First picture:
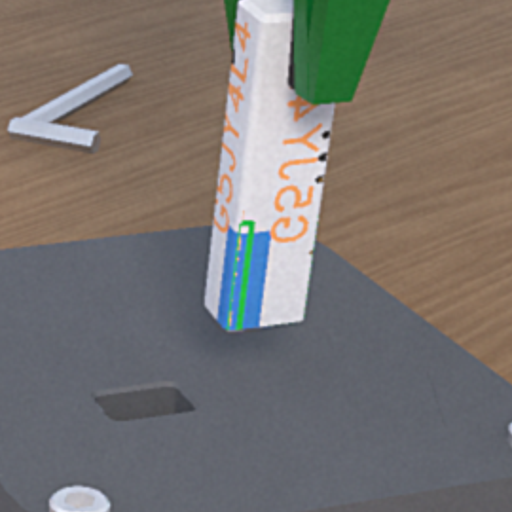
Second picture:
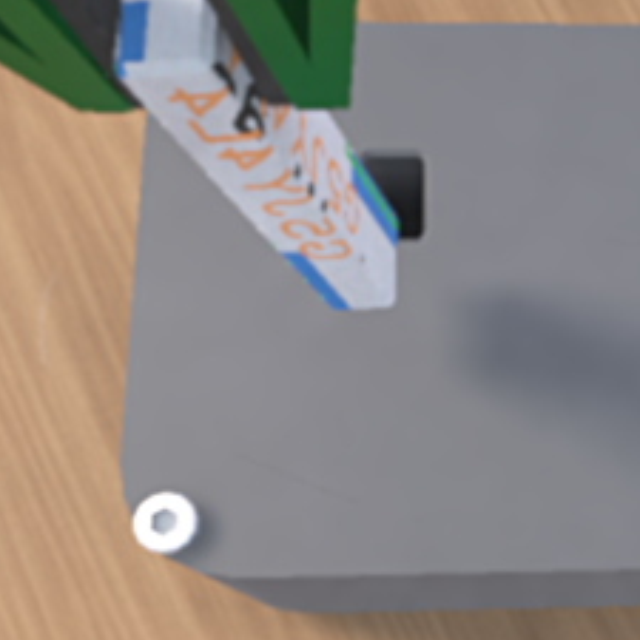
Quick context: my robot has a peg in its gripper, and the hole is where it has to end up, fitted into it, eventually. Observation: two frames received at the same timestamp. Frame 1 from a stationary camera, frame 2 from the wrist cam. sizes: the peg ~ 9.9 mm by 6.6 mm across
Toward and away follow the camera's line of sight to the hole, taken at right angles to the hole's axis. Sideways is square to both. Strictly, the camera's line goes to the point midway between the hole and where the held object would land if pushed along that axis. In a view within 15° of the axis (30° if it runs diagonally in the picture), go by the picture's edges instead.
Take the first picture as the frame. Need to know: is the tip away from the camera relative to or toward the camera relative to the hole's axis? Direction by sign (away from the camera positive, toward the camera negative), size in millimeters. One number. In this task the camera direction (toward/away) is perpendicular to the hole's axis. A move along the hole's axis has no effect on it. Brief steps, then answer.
The first picture: tip at [253, 315], hole at [145, 400]
The second picture: tip at [364, 264], hole at [392, 195]
Let g be the gap along the axis, d the offset away from the first picture's camera, and s the offset to the right in the first picture
s ≈ 11.5 mm
In the first picture it looks 10.2 mm out along the axis: 0.89 g + 0.45 d - 0.01 s = 10.2
In the second picture it looks -5.2 mm out along the axis: 0.51 g - 0.61 d - 0.61 s = -5.2
Solving: g = 9.2 mm, d = 4.7 mm
Final answer: 4.7
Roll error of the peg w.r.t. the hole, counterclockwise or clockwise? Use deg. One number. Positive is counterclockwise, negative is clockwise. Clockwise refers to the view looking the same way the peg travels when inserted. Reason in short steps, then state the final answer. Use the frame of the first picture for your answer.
Across its tip, its midline runs from [218, 320] to [287, 310]
Matched to the hole, that would run from [218, 320] to [287, 310]
So it's rolled about 0°
Final answer: 0
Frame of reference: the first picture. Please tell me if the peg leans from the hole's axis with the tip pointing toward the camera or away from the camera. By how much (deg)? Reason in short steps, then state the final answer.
If it were straight, the peg would be seen about 66° from end-on
It's seen about 59° from end-on
Its back end leans 66 - 59 = 7° toward the camera, so its tip points away from the camera
Final answer: Away, 7 degrees
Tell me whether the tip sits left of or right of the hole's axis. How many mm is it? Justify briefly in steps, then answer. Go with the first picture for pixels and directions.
Tip at [253, 315], hole at [145, 400]
Gap along the axis ≈ 9.2 mm
Pushed straight in, it lands at [248, 388]
Its miss has a component of 102.8 px right
Scale that way ≈ 8.91 px/mm
Offset = 102.8 / 8.91 = 11.5 mm
Final answer: Right, 11.5 mm
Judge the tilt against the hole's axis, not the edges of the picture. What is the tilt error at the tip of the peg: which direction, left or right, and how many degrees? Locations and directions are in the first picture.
Left, 3°
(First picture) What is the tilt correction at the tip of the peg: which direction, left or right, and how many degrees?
Right, 3°
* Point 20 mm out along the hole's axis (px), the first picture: [151, 236]
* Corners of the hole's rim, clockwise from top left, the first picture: [92, 393], [174, 381], [199, 408], [114, 420]
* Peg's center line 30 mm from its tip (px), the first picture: [284, 71]
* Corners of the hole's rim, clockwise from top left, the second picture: [361, 153], [425, 153], [423, 238], [358, 239]
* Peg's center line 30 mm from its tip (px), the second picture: [219, 75]
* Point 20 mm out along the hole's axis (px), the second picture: [350, 83]
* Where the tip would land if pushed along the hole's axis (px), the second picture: [383, 303]
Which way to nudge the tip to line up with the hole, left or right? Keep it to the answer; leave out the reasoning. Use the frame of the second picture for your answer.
Right
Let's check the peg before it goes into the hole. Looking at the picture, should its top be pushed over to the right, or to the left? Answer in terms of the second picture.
Right
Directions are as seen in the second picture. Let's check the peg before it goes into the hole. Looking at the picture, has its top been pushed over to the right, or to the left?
Left
